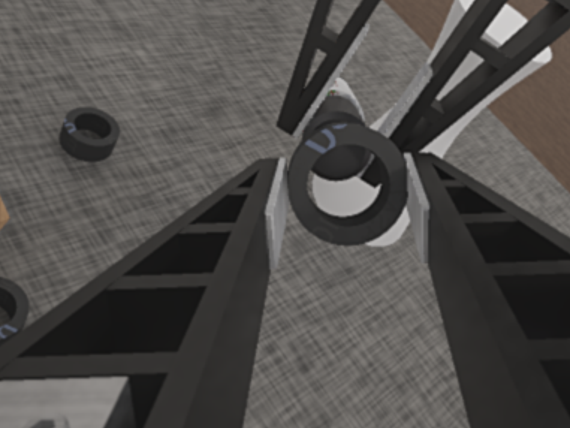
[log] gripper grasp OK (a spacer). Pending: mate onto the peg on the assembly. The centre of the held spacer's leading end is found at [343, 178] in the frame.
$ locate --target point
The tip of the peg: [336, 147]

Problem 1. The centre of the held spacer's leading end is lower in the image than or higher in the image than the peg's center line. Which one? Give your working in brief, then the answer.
Leading end at [343, 178], peg at [336, 147]
Gap along the axis ≈ 3.8 mm
Pushed straight on, it lands at [342, 174]
Its miss has a component of 27.2 px toward the bottom of the picture
Scale that way ≈ 4.05 px/mm
Offset = 27.2 / 4.05 = 6.7 mm
Answer: Lower

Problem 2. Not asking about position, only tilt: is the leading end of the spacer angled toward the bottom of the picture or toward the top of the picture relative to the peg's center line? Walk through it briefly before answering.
Leading end at [343, 178]
10 mm back along its center line: [347, 184]
If it were straight, that would be at [345, 188]
The difference has a component of 4.2 px toward the top of the picture
At about 4.4 px/mm, that's 4.2 / 4.4 = 1.0 mm
Its back end leans asin(1.0 / 10) = 6° that way, so its leading end points toward the bottom of the picture
Answer: Down

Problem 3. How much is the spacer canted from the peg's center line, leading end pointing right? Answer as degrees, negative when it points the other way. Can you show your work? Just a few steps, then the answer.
Leading end at [343, 178]
10 mm back along its center line: [347, 184]
If it were straight, that would be at [345, 188]
The difference has a component of 2.7 px right
At about 4.5 px/mm, that's 2.7 / 4.5 = 0.6 mm
Its back end leans asin(0.6 / 10) = 3° that way, so its leading end points left
Answer: -3

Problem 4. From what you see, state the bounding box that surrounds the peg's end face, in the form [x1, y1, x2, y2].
[307, 118, 365, 176]

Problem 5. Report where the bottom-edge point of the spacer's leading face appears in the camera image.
[343, 233]

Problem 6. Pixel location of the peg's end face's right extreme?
[365, 147]

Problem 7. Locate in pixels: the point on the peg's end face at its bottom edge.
[336, 176]

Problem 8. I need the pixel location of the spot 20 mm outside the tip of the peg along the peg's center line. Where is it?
[339, 164]

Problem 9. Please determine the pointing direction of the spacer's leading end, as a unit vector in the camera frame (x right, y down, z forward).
[-0.09, -0.07, 0.99]
